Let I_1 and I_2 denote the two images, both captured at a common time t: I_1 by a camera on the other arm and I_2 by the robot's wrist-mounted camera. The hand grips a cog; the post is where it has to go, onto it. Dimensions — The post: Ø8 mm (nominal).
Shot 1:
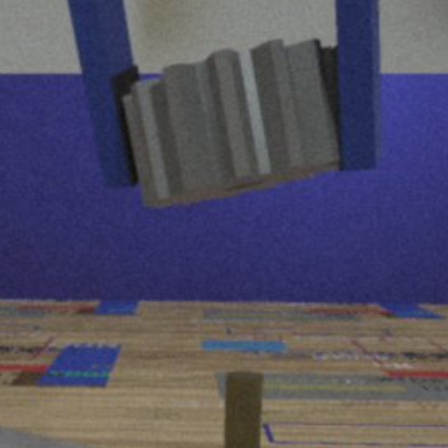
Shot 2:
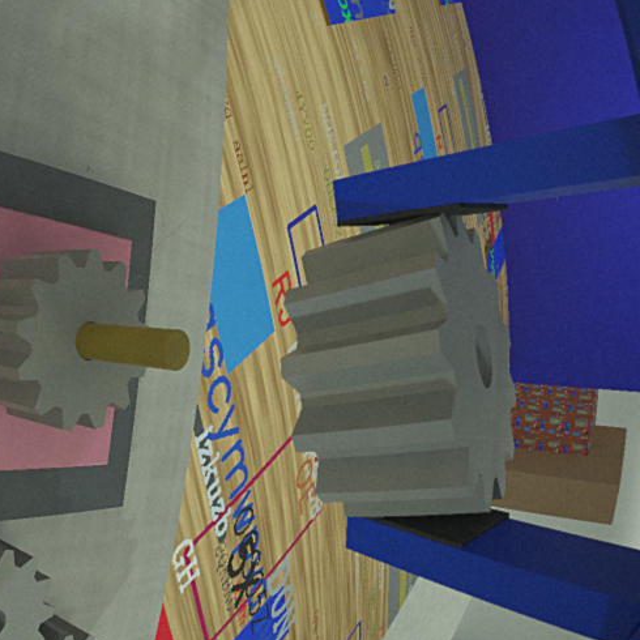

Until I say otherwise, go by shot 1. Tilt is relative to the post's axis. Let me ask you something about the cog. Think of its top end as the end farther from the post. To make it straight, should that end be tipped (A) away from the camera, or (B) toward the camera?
B

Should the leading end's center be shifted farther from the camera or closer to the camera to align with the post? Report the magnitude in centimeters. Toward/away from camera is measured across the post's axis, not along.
farther, 0.61 cm

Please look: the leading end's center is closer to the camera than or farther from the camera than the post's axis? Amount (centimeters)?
closer, 0.61 cm

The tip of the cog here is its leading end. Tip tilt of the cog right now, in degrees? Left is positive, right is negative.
-12°
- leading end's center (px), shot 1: (245, 185)
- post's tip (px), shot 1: (244, 374)
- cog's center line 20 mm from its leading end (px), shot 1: (226, 80)
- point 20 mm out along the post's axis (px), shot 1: (247, 280)
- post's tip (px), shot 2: (177, 350)
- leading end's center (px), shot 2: (351, 378)
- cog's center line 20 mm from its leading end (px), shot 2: (477, 357)
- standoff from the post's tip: 3.91 cm
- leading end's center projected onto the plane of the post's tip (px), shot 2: (156, 356)
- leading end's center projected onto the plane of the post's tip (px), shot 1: (238, 380)
